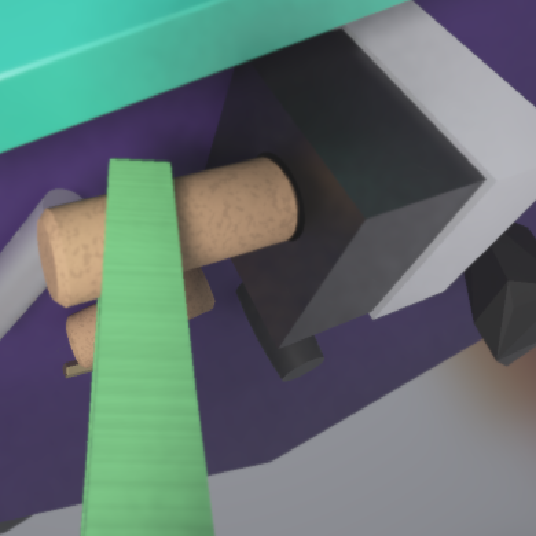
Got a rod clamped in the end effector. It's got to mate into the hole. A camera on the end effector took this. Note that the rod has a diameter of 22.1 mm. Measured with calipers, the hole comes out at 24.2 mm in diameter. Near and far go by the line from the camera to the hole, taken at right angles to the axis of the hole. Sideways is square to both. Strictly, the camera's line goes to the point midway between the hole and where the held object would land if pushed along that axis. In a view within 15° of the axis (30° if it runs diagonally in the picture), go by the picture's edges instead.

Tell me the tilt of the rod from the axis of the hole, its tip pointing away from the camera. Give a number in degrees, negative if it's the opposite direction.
4
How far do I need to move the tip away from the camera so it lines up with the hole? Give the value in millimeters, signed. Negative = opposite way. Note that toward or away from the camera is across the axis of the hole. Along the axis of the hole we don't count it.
0.8
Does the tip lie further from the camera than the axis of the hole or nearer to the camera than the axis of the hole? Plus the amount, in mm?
0.8 mm nearer
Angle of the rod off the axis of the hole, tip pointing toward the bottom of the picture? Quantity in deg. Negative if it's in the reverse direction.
1
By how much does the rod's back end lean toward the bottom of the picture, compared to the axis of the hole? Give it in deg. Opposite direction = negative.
-1
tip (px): (276, 197)
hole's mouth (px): (276, 195)
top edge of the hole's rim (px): (261, 152)
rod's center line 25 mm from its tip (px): (193, 219)
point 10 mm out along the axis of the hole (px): (244, 205)
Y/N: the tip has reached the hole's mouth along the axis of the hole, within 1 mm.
yes
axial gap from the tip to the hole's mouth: 0.8 mm
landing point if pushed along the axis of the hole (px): (278, 196)
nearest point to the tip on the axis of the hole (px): (274, 196)
